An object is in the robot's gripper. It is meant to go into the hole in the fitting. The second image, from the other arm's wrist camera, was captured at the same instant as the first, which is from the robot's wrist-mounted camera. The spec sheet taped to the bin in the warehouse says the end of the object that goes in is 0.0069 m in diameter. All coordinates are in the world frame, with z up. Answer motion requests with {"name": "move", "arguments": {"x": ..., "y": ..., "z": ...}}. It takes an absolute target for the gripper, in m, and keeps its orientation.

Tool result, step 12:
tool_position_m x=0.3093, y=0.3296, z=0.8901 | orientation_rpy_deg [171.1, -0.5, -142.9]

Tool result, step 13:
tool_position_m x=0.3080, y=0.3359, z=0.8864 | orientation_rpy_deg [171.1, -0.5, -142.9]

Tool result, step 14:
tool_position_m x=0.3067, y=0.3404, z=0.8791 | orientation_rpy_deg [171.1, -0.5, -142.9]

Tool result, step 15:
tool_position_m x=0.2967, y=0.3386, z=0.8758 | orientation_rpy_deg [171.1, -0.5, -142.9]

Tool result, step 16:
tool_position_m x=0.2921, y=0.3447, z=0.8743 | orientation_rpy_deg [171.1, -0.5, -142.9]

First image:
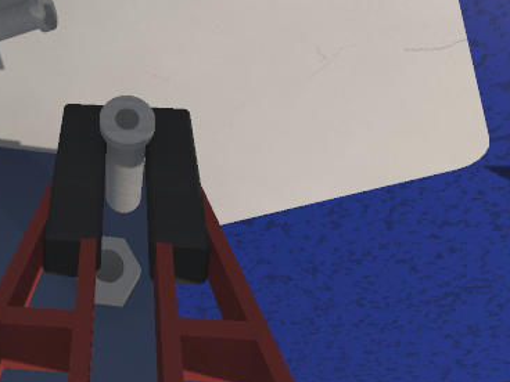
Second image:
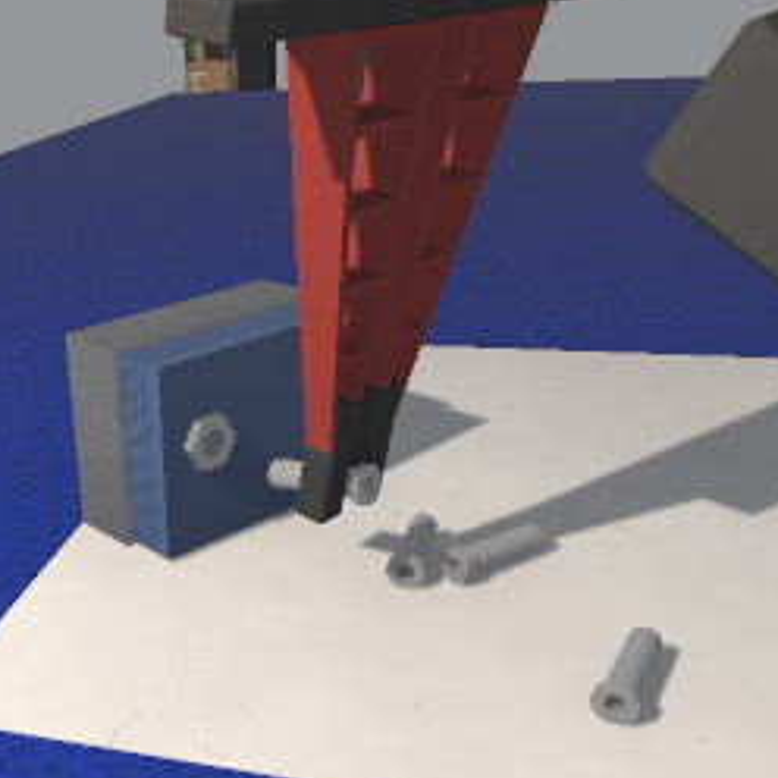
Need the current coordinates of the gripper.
x=0.2921, y=0.3447, z=0.8743
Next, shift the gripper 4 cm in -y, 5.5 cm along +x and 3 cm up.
{"name": "move", "arguments": {"x": 0.3471, "y": 0.3047, "z": 0.9043}}
